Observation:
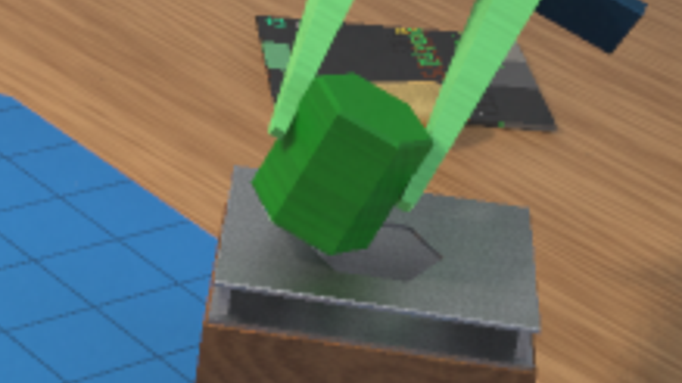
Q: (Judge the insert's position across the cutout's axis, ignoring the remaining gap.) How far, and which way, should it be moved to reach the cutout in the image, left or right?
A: 19.6 mm right
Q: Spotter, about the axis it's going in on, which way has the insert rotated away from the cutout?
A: Clockwise
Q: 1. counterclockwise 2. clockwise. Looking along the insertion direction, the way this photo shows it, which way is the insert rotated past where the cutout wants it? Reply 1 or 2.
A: 2
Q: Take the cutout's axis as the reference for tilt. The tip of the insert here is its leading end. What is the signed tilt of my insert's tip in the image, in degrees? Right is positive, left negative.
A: -21.2°
